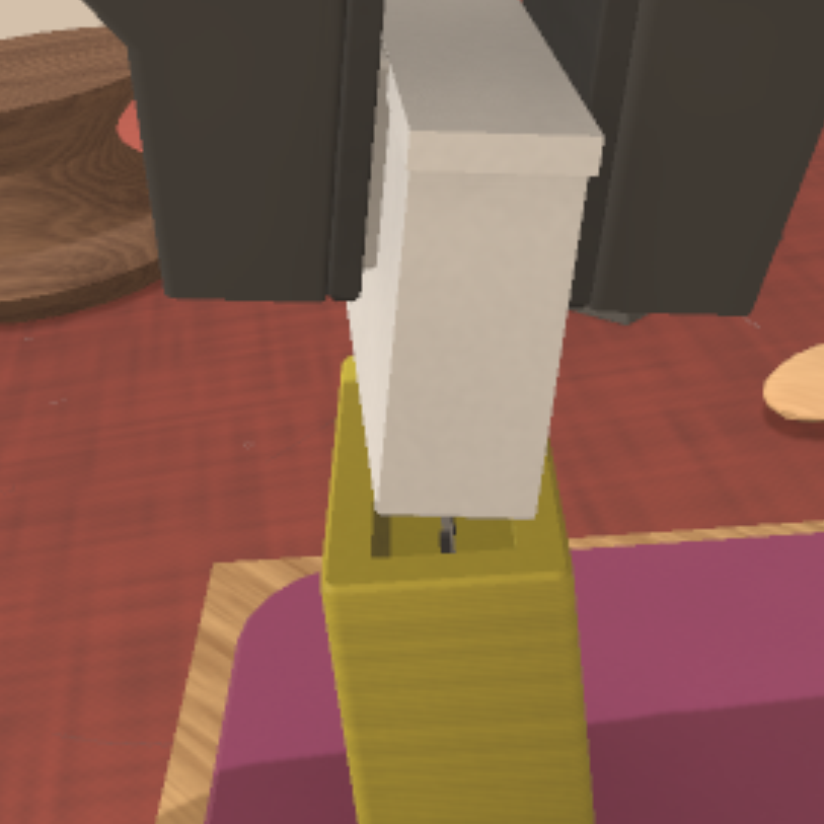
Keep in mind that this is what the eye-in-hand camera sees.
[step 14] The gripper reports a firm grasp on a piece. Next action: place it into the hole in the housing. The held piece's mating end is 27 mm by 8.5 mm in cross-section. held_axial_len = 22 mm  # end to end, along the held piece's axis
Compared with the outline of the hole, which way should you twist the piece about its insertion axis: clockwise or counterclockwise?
Twist it clockwise.

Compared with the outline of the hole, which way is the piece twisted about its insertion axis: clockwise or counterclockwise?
It's twisted counterclockwise.

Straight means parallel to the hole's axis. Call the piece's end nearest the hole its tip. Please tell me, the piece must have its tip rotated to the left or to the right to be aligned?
To the right.

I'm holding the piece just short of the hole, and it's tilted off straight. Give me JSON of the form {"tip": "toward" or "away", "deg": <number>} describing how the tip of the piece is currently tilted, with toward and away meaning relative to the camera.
{"tip": "away", "deg": 5}

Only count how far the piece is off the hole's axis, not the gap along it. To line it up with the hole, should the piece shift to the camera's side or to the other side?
the other side
